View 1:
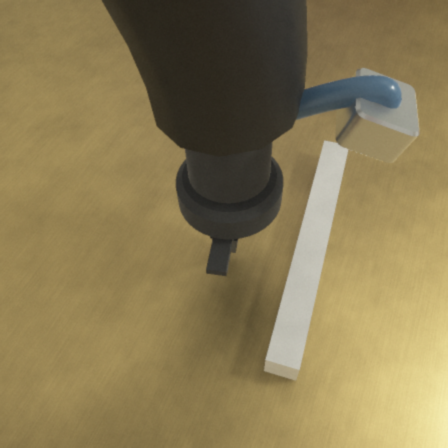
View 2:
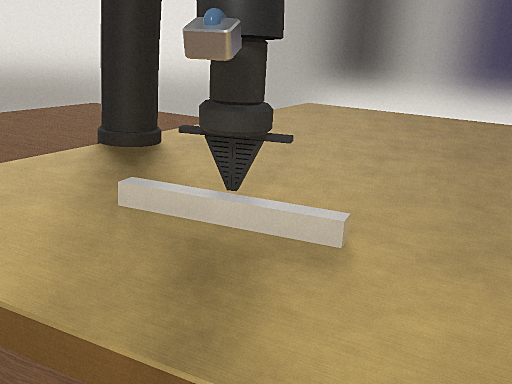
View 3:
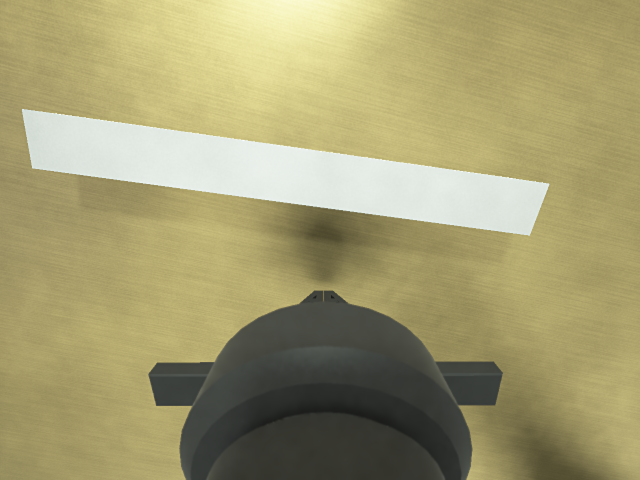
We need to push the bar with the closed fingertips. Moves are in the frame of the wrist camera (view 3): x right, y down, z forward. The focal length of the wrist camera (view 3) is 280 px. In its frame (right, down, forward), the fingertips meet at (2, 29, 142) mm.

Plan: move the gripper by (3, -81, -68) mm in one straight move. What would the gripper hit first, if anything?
Nothing

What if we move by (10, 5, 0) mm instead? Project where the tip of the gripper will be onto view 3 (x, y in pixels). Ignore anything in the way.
(343, 306)

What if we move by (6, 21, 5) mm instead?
(335, 335)

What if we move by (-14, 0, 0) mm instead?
(296, 298)
